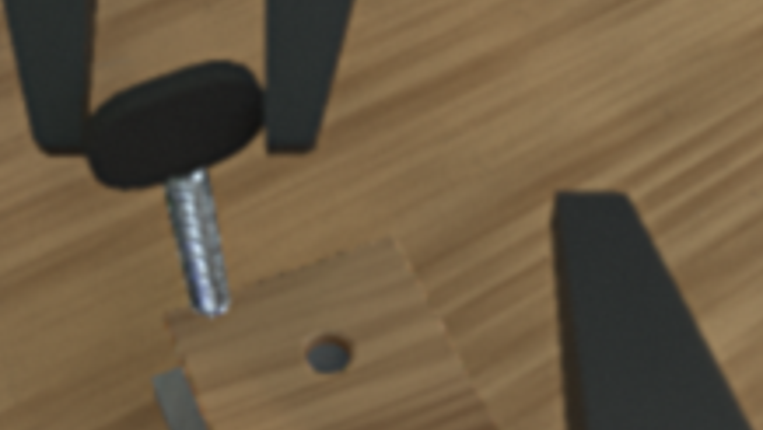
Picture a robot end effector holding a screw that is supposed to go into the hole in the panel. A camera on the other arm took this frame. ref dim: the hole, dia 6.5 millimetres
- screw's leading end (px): (209, 299)
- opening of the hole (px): (328, 351)
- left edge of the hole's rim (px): (304, 353)
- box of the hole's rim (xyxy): [304, 332, 351, 371]
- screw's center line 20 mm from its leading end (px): (194, 222)
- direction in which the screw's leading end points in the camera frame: [0.03, 0.65, 0.76]
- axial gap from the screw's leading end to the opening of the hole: 4.7 mm
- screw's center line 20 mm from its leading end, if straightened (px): (200, 218)
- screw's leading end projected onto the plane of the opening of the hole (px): (211, 316)
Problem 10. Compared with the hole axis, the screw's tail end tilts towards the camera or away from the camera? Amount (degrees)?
1 deg towards
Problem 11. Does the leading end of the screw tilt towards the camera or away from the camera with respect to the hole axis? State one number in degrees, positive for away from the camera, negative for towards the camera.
1
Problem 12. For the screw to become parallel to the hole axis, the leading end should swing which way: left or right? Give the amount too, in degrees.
2 deg left
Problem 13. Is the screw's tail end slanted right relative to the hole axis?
no
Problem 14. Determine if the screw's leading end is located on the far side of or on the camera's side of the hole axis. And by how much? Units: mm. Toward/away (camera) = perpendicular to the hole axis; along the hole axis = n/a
6.8 mm to the far side
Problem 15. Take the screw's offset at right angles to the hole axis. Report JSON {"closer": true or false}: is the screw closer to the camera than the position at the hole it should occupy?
{"closer": false}
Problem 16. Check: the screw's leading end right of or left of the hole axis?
left
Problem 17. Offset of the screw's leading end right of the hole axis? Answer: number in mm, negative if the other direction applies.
-16.3
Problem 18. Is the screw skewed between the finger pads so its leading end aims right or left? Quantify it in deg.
2 deg right
